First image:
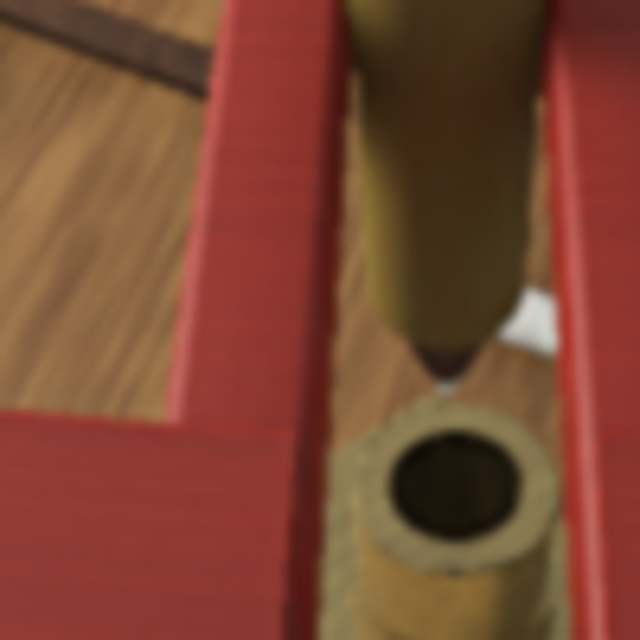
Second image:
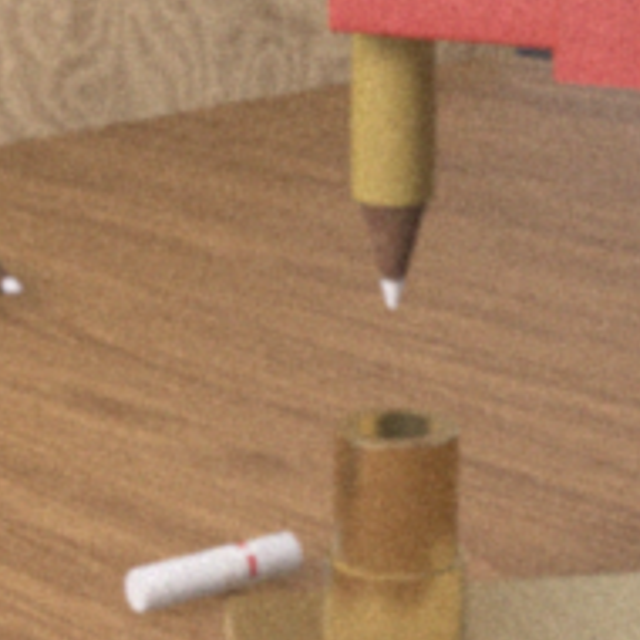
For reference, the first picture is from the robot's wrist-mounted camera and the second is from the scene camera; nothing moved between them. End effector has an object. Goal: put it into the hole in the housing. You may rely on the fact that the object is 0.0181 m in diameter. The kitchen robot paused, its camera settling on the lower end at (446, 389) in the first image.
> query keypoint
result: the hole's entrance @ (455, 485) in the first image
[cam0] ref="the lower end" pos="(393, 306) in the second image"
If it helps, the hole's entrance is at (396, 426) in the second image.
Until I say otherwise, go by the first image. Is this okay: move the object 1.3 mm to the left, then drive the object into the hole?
Not yet. That move goes the wrong way. Move the object 1.3 mm to the right. Then guide it straight in.
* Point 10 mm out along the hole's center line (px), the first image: (456, 454)
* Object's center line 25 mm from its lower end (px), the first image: (446, 284)
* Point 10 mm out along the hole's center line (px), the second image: (396, 383)
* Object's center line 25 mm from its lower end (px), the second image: (393, 195)
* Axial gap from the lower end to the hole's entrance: 28.1 mm
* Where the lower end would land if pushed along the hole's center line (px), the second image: (392, 427)
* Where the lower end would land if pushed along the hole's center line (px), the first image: (445, 484)
